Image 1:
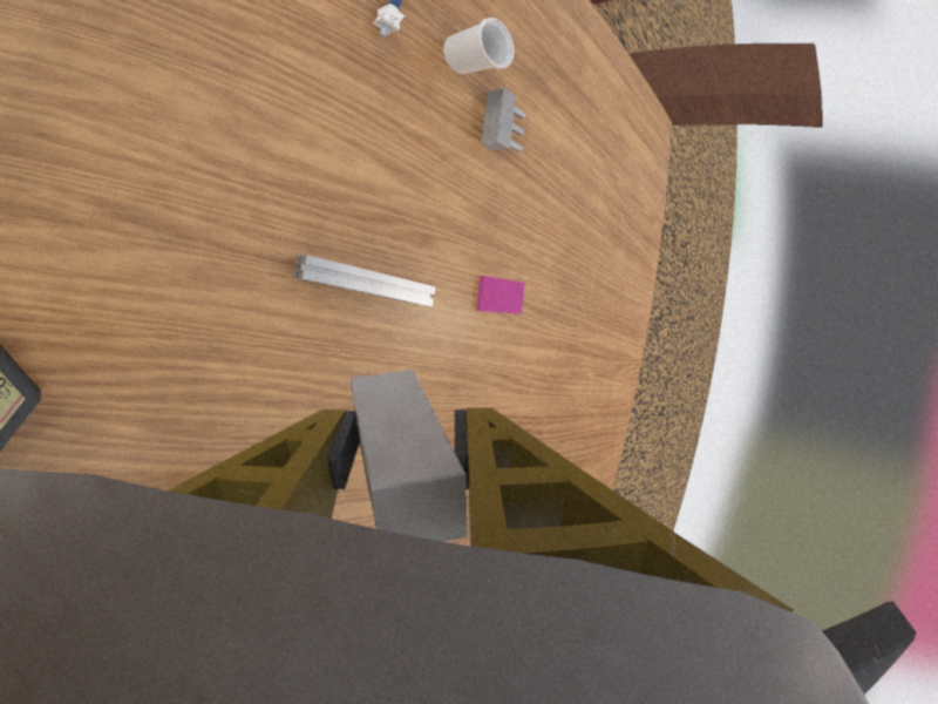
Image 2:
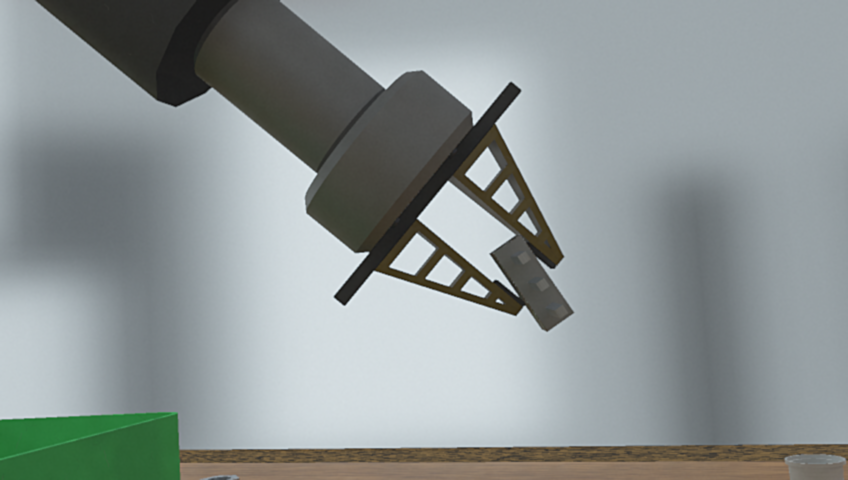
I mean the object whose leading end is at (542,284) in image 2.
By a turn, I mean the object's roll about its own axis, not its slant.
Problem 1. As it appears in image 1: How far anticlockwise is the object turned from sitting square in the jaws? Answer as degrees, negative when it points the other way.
15.7

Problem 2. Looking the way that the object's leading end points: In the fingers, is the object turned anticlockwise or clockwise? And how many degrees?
15.7° anticlockwise

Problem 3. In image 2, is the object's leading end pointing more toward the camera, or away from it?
toward

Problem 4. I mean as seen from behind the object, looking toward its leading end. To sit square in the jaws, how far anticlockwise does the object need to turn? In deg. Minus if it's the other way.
-15.7
